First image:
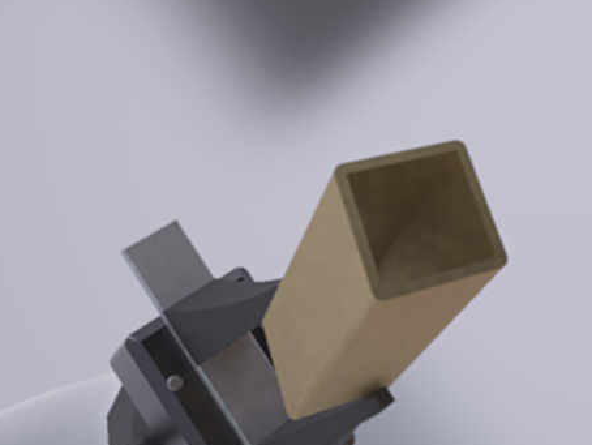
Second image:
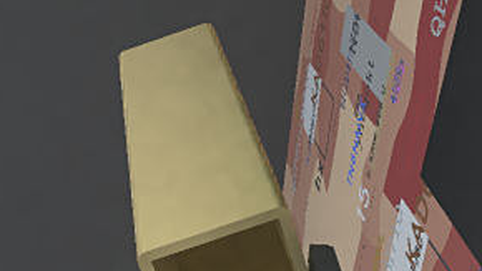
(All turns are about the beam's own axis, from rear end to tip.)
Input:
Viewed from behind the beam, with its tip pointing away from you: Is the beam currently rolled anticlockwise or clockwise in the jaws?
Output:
Anticlockwise

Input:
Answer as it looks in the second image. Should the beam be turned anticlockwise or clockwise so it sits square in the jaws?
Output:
Clockwise

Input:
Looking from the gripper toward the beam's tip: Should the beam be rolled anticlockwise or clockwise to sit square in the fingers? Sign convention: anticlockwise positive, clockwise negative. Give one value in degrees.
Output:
-20
